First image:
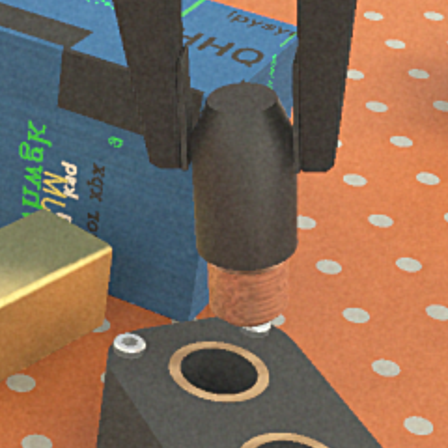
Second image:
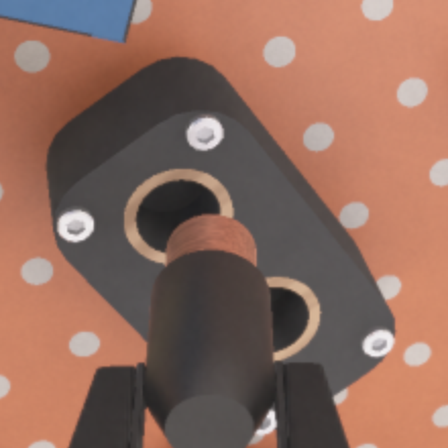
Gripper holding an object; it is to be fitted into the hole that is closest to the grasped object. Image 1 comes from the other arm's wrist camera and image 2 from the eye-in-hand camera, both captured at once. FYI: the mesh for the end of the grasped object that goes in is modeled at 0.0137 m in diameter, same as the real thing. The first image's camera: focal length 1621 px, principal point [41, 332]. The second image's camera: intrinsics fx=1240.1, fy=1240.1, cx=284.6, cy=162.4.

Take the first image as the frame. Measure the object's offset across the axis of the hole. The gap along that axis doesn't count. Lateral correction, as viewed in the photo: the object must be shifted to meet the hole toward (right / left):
Left

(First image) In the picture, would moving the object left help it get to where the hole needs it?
Yes

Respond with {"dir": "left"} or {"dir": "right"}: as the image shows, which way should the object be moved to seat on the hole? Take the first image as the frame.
{"dir": "left"}

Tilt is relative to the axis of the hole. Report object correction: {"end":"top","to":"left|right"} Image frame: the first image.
{"end":"top","to":"right"}

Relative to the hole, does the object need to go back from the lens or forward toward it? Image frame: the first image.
Forward toward the lens, 1.8 mm.

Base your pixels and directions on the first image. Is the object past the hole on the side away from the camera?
Yes

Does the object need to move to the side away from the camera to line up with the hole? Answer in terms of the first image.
No
